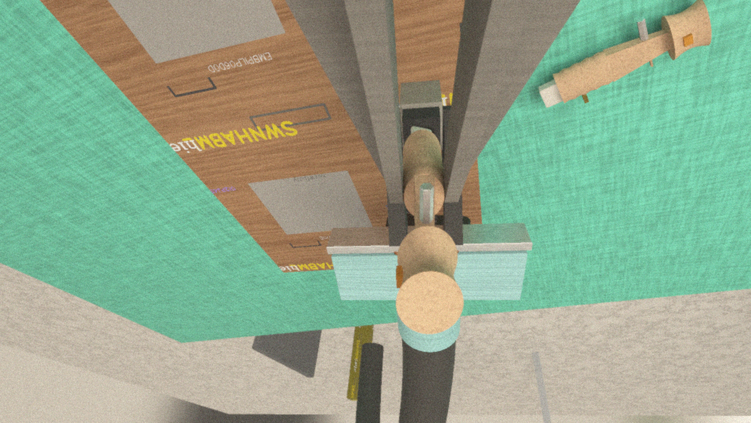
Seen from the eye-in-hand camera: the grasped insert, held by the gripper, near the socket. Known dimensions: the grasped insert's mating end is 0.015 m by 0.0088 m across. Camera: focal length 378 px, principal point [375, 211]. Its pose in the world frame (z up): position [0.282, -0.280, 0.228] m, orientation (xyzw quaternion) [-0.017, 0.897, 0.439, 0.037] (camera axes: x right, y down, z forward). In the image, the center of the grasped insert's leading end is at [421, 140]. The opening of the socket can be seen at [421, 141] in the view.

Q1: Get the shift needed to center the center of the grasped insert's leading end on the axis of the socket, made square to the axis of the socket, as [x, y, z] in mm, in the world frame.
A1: [-1.2, 7.1, 1.5]
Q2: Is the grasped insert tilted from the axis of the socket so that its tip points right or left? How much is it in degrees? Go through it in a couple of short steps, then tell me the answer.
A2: Tip at [421, 140]
50 mm back along its center line: [425, 218]
If it were straight, that would be at [422, 216]
The difference has a component of 2.1 px right
At about 2.99 px/mm, that's 2.1 / 2.99 = 0.7 mm
Its rear end leans asin(0.7 / 50) = 1° that way, so its tip points left
Final answer: Left, 1°
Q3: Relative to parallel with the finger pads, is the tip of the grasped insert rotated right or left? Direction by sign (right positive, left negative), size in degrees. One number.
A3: 0
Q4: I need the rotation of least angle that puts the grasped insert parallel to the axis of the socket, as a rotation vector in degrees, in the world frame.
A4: [1, 1, 0]
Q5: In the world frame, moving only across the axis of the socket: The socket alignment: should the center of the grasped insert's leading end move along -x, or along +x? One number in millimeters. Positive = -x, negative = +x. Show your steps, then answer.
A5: Move right ≈ 0.3 mm, along [-0.99, -0.11, -0.02]
Move to the far side ≈ 7.4 mm, along [-0.11, 0.97, 0.20]
x: 0.3 × -0.99 + 7.4 × -0.11 = -1.1 mm
Final answer: 1.1
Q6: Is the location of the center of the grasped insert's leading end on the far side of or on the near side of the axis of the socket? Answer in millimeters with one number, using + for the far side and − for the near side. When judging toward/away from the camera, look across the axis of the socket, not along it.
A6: -7.4
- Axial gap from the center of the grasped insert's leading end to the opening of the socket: 12.1 mm
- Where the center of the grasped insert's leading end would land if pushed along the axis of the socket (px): [420, 127]
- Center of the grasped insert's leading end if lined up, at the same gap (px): [422, 155]
